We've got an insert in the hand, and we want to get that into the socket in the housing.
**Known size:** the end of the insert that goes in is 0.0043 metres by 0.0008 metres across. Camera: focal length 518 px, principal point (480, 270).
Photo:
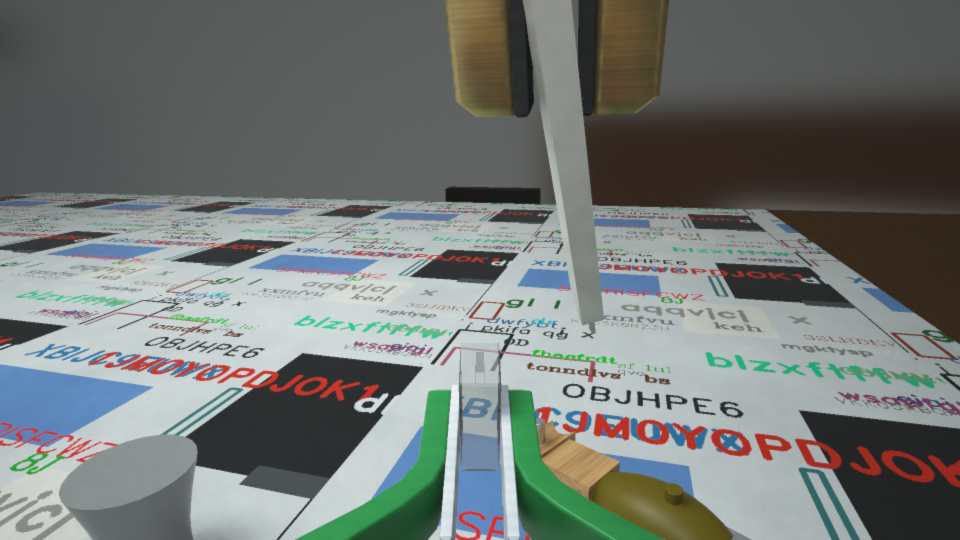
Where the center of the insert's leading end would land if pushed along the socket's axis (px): (588, 333)
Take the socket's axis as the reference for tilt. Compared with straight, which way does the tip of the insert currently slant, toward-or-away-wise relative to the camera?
Away from the camera
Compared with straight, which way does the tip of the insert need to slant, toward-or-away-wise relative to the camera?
Toward the camera
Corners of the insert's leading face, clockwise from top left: (584, 315), (588, 314), (595, 333), (591, 334)
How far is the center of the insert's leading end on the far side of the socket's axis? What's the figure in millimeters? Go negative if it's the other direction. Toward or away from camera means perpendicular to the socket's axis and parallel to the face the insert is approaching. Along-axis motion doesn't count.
9.9
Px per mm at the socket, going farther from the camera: 4.3
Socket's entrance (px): (480, 362)
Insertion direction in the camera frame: [0.00, 0.82, 0.57]
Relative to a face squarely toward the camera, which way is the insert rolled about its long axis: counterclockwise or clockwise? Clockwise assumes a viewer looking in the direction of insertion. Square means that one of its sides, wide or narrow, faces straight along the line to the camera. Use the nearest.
Counterclockwise
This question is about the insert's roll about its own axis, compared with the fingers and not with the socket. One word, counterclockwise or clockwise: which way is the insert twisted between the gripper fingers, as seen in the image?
counterclockwise
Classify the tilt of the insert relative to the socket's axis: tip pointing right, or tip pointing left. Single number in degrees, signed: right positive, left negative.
11.4
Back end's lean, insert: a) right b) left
b
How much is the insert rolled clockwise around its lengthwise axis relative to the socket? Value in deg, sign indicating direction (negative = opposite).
-6.9
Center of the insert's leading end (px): (590, 324)
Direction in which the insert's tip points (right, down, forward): [0.23, 0.65, 0.72]
